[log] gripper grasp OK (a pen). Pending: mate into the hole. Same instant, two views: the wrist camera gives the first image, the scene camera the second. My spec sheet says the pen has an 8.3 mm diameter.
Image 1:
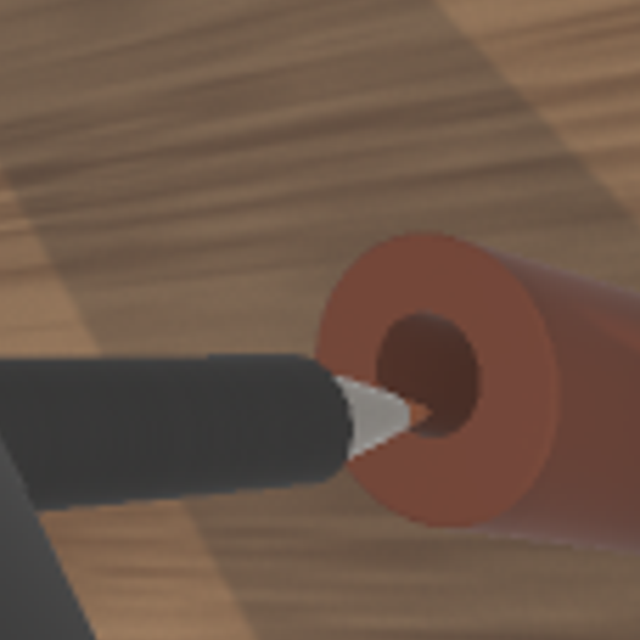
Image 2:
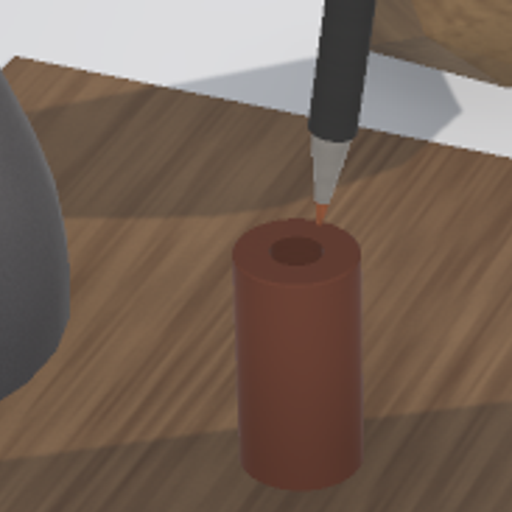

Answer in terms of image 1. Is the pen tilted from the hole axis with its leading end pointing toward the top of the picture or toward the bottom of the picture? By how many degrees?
6° up

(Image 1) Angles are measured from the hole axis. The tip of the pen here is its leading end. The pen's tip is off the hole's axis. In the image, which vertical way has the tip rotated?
Up

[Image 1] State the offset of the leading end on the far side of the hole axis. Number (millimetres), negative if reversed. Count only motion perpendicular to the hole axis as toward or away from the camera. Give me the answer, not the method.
-3

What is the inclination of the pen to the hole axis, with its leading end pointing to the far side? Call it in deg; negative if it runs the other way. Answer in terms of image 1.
5

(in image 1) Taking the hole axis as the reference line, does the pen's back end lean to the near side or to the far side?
near side
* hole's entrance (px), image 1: (427, 374)
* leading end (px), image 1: (423, 411)
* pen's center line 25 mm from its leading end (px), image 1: (247, 421)
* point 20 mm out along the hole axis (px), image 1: (278, 341)
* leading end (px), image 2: (319, 223)
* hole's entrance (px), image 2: (296, 251)
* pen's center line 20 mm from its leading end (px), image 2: (333, 120)
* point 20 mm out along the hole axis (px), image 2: (293, 147)
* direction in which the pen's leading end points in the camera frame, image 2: [-0.19, 0.79, 0.59]
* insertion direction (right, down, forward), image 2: [-0.05, 0.79, 0.61]
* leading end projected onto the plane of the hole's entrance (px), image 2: (319, 248)
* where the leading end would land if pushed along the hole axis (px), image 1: (457, 418)

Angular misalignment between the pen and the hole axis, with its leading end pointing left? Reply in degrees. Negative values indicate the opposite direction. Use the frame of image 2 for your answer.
8

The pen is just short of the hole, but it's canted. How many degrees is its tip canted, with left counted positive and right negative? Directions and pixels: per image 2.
+8°
